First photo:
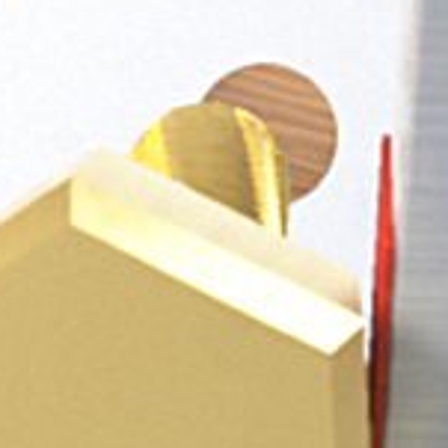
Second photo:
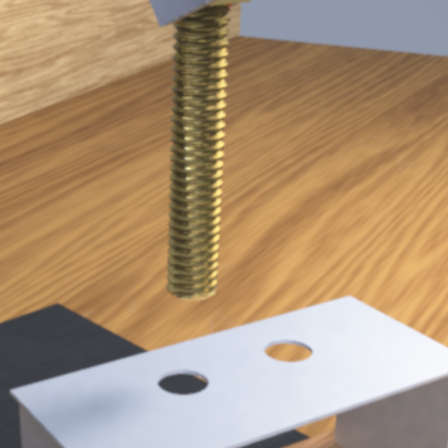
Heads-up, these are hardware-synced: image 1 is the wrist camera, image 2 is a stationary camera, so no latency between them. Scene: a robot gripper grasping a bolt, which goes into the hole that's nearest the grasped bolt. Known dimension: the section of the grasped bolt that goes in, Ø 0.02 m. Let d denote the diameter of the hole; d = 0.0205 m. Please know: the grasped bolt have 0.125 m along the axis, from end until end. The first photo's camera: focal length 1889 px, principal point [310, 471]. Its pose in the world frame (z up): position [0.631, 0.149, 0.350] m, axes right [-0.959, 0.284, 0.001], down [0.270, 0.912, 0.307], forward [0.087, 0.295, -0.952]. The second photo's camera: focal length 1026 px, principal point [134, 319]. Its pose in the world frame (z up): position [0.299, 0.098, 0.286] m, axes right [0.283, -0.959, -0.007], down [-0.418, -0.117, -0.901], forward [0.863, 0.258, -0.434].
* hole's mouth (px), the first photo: [265, 137]
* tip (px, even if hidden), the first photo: [207, 182]
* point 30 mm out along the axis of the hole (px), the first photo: [259, 170]
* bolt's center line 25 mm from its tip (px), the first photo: [195, 216]
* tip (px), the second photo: [191, 289]
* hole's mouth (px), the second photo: [182, 382]
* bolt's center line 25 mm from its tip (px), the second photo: [193, 229]
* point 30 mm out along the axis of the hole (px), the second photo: [183, 313]
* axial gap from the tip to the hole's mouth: 38 mm
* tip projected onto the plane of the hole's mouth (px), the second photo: [190, 375]
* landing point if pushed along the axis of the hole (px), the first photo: [221, 138]

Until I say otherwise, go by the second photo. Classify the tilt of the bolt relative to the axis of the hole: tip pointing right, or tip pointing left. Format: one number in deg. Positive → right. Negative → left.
-1

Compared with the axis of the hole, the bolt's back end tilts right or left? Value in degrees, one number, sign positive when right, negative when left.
1

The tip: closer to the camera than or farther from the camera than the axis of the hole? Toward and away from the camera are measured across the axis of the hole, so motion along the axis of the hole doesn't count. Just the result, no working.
farther

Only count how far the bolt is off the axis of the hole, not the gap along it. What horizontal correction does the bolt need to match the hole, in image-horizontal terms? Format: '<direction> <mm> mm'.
left 3 mm

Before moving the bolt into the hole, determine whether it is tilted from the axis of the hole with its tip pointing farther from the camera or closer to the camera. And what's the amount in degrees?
1 deg farther
